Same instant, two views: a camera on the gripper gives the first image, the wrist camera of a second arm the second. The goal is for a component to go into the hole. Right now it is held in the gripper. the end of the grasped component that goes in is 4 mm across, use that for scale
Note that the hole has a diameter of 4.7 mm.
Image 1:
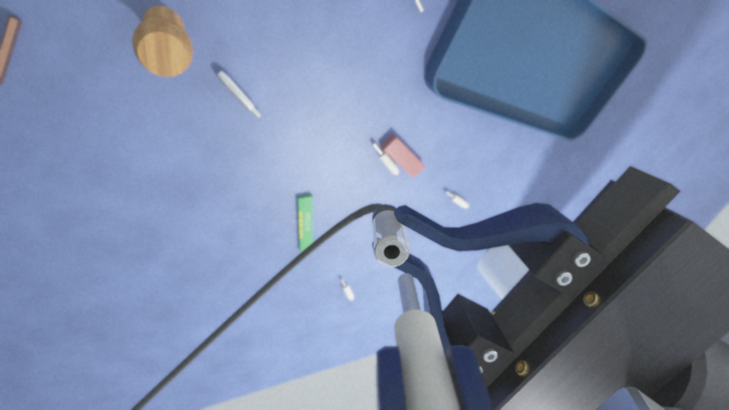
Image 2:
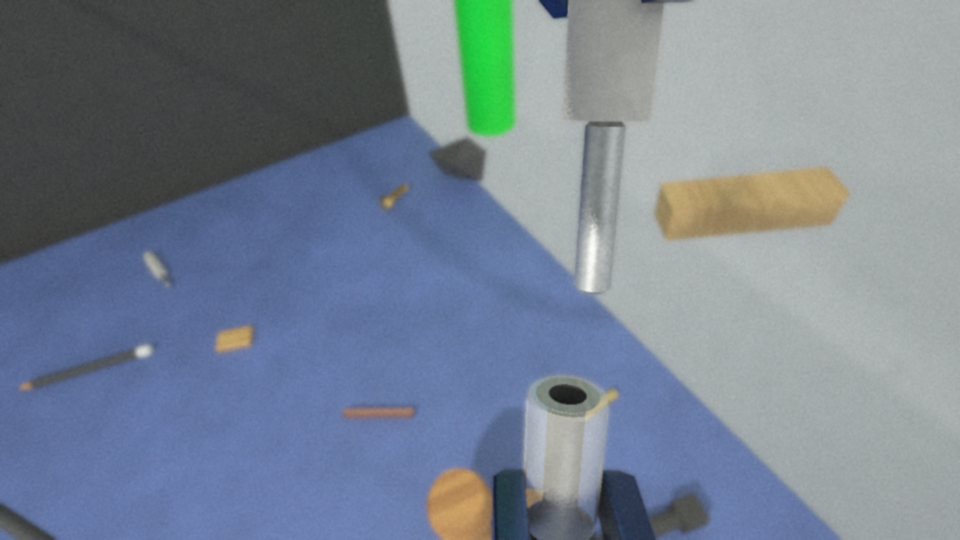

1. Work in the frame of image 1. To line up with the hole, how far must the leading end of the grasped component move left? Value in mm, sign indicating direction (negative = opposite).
2.3
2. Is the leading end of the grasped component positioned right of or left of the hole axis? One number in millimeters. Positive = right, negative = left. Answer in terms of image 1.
2.3
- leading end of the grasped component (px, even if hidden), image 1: (405, 278)
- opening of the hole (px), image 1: (391, 252)
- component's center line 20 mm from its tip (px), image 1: (416, 333)
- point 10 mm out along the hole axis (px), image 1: (394, 270)
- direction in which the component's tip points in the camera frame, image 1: [-0.01, -0.36, 0.93]
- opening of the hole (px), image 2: (567, 394)
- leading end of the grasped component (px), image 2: (591, 290)
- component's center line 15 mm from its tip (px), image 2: (603, 150)
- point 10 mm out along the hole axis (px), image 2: (572, 320)
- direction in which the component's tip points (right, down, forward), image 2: [0.00, 0.94, 0.33]
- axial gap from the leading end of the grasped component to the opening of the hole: 14.4 mm
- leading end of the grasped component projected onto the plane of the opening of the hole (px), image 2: (582, 403)
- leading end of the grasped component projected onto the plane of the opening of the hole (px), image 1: (400, 251)
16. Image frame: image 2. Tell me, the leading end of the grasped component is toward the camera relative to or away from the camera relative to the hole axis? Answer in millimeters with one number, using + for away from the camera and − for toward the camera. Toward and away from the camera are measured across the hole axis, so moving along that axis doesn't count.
-1.4
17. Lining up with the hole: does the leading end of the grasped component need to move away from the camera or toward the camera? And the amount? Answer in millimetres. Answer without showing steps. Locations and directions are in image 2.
1.4 mm away
